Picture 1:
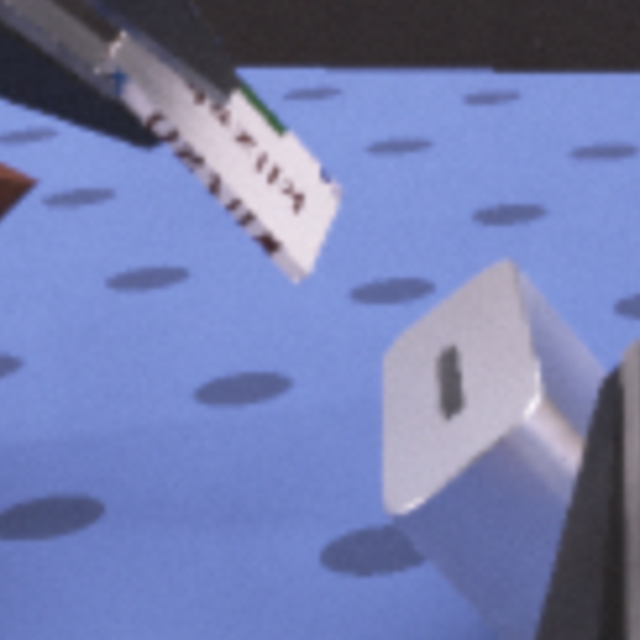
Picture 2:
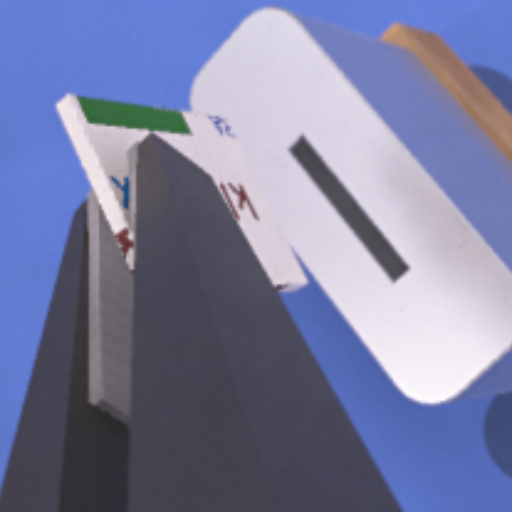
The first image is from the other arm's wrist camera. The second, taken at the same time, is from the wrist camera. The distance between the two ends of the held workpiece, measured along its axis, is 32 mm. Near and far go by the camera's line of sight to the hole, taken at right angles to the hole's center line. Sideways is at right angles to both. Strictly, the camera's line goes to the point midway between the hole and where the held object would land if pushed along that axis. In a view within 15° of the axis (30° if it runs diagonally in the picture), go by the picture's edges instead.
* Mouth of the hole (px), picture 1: [448, 380]
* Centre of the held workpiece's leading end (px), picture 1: [321, 236]
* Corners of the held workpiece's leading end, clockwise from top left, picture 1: [331, 202], [344, 192], [309, 274], [295, 285]
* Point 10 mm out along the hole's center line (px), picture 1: [395, 319]
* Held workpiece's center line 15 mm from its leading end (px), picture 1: [233, 140]
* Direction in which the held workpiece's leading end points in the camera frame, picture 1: [0.59, 0.72, 0.36]
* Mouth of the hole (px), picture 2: [346, 207]
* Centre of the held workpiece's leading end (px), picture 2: [260, 202]
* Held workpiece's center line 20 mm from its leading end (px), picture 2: [168, 197]
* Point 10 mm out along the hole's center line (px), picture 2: [310, 203]
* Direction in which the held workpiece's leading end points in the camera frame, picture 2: [0.57, 0.04, 0.82]
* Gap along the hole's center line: 23.4 mm
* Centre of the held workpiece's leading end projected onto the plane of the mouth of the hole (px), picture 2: [348, 209]
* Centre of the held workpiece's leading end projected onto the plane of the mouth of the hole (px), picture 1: [448, 381]
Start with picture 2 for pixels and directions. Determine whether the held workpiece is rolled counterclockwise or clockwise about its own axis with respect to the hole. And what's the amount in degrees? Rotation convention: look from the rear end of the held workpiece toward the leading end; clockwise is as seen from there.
12 degrees clockwise
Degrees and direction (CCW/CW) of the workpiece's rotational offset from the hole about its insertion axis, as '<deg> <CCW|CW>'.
12 CW
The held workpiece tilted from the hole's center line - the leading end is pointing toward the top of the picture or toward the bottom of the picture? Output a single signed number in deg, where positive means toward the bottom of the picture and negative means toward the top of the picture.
-1
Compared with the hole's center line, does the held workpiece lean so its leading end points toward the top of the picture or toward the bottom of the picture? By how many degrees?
1 degree up
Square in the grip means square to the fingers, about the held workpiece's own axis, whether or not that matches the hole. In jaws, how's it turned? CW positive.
+12°
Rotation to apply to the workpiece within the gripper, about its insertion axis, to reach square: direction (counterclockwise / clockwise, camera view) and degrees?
counterclockwise, 12°
